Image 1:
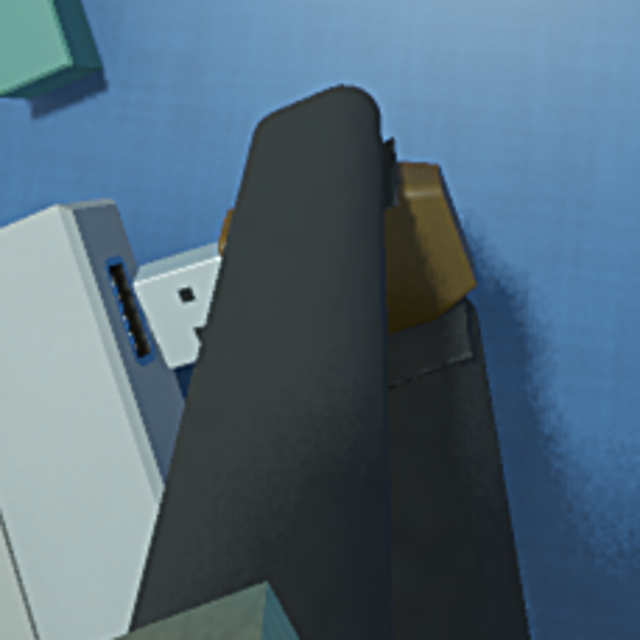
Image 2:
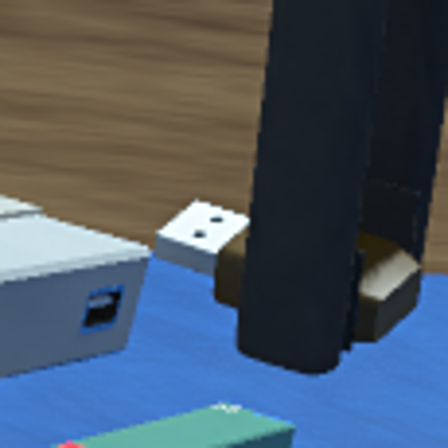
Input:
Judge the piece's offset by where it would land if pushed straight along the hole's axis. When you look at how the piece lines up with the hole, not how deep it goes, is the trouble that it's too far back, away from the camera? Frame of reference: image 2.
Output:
No
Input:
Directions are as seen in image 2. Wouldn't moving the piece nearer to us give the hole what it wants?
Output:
No
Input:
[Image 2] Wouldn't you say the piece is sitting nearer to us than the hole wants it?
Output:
Yes
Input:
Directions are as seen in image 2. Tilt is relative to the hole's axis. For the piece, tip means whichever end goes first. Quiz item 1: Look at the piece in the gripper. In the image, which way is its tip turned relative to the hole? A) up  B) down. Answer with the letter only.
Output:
A
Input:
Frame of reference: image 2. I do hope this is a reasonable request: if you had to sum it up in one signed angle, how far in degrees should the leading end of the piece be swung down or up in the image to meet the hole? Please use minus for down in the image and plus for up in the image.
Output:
-3°
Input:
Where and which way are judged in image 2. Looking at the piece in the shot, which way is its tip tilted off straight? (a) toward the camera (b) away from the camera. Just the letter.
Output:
b
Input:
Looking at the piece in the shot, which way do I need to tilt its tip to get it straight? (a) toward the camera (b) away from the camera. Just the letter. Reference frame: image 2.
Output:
a
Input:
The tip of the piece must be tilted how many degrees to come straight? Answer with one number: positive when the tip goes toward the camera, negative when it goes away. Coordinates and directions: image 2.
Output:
+4°
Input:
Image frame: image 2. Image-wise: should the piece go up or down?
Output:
Down
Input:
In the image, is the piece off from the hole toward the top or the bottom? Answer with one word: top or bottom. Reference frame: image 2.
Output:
top
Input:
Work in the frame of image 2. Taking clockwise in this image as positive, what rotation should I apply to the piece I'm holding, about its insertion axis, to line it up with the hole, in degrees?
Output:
+24°
